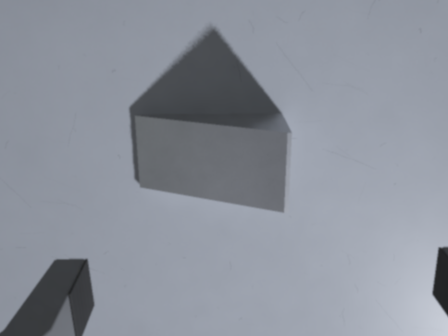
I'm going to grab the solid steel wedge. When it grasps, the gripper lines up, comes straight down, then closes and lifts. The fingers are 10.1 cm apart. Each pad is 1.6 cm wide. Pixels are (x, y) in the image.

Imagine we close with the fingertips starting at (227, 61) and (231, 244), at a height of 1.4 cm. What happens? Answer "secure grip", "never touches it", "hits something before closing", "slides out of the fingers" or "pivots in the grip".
secure grip
